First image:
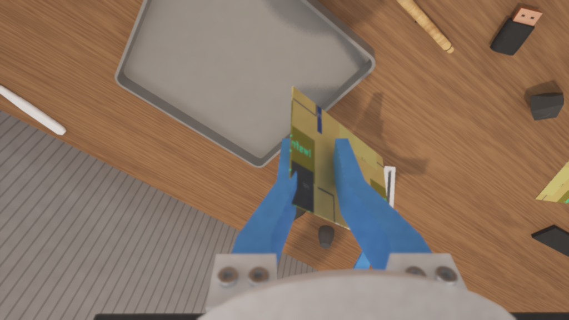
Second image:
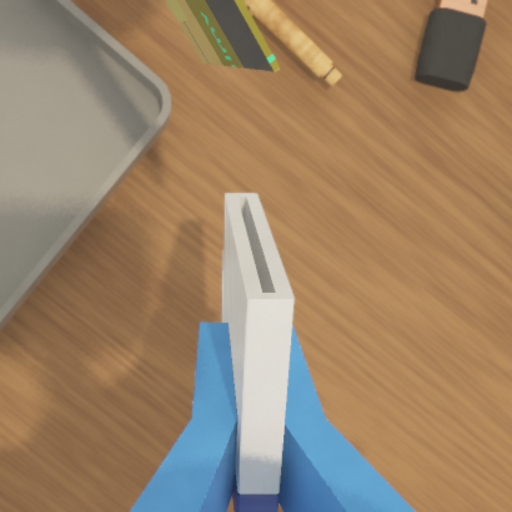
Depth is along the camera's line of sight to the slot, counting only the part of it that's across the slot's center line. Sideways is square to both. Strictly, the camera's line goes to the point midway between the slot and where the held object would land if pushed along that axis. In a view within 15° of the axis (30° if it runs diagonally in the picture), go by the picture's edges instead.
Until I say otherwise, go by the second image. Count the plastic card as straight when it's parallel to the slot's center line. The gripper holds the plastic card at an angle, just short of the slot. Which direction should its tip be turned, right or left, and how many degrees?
Left, 33 degrees
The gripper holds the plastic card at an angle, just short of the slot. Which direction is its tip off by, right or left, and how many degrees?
Right, 33 degrees
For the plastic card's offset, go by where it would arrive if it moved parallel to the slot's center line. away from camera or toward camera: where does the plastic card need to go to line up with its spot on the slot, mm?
away from camera, 2.7 mm
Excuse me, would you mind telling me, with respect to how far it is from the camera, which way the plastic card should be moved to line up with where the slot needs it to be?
Farther from the camera
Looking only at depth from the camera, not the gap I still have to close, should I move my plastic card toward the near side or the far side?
Toward the far side.
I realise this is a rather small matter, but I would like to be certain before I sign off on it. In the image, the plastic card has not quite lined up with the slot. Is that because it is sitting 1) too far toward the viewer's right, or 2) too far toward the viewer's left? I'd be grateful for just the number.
2
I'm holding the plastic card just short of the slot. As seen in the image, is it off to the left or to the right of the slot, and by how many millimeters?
To the left, 4.4 mm
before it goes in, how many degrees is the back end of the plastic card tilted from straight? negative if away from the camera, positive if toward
+4°
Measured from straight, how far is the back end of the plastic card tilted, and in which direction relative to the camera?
4°, toward the camera
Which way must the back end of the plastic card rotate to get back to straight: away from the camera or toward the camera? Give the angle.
Away from the camera, 4°
